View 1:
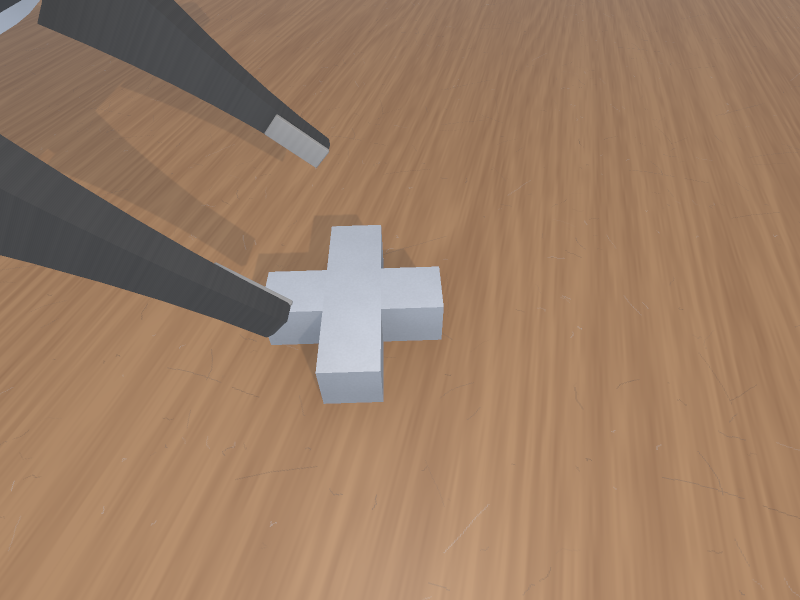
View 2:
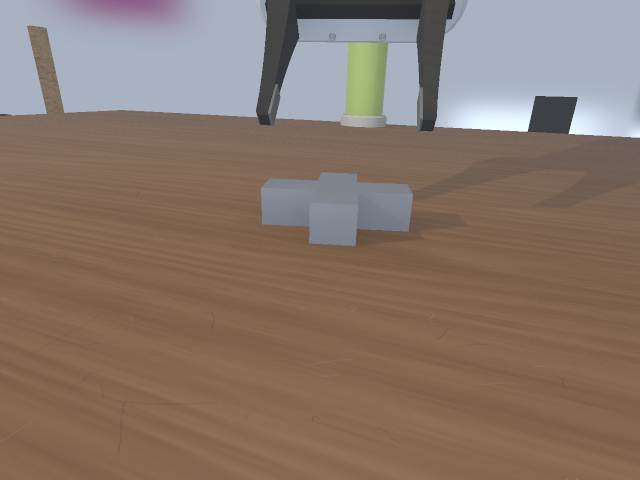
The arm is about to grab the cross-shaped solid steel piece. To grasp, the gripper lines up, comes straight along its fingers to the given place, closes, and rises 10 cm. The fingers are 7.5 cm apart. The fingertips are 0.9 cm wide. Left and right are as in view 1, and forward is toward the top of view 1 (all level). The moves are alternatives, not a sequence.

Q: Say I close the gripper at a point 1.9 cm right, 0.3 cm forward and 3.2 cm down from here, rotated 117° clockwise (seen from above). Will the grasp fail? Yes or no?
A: Yes

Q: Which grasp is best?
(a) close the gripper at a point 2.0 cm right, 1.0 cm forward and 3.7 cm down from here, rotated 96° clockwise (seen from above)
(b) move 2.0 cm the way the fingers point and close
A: (a)

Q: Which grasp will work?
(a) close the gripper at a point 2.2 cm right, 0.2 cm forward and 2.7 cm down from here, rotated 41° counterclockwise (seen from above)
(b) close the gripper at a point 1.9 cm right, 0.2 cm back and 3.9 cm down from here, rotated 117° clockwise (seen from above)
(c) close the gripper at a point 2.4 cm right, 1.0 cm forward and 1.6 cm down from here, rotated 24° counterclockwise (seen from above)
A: (b)
